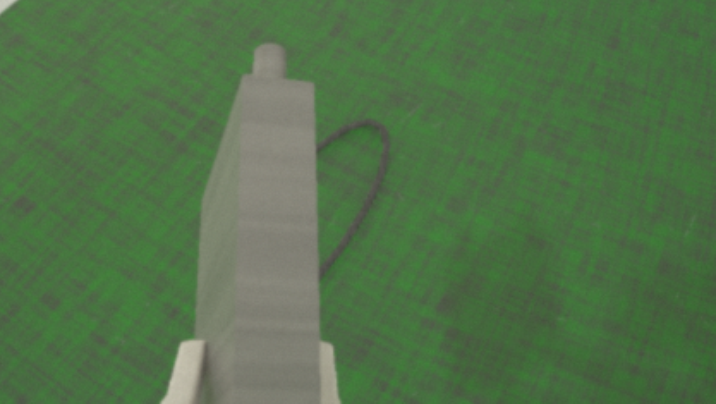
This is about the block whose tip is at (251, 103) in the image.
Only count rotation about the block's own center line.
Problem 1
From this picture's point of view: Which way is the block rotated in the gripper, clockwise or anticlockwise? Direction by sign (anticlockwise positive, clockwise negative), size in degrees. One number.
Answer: -13
